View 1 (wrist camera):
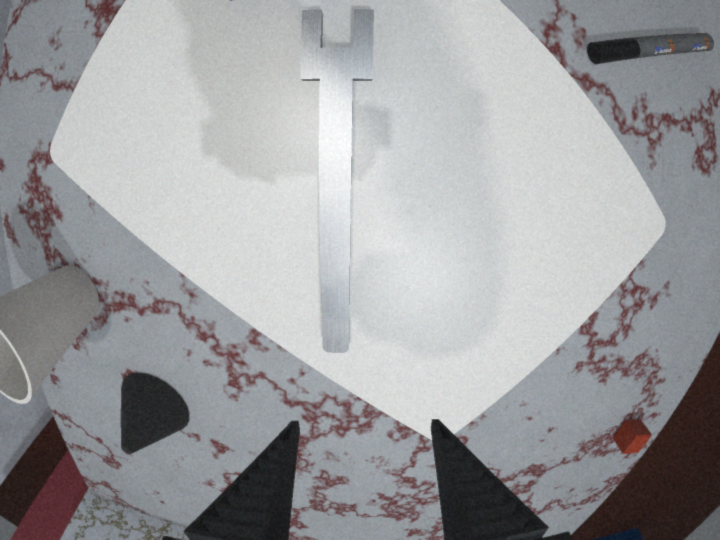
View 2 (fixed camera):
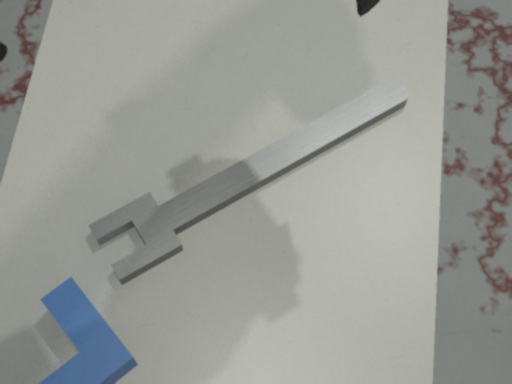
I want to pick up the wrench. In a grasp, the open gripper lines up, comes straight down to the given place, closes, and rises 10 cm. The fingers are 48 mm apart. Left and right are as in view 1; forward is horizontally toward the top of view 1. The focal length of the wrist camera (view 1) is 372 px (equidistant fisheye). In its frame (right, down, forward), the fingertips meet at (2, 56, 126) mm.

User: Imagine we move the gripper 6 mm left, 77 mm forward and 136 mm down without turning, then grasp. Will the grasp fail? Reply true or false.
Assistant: false

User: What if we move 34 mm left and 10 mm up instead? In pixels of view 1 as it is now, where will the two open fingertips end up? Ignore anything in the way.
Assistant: (204, 437) and (336, 446)

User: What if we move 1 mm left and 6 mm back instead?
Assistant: (299, 435) and (427, 434)

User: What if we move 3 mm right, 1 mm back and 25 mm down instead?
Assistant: (315, 384) and (429, 382)

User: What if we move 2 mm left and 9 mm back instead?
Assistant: (297, 440) and (423, 439)

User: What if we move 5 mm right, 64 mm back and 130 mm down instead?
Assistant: (337, 359) and (401, 358)

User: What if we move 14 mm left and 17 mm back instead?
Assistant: (269, 451) and (390, 453)

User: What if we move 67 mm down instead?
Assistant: (317, 330) and (410, 329)
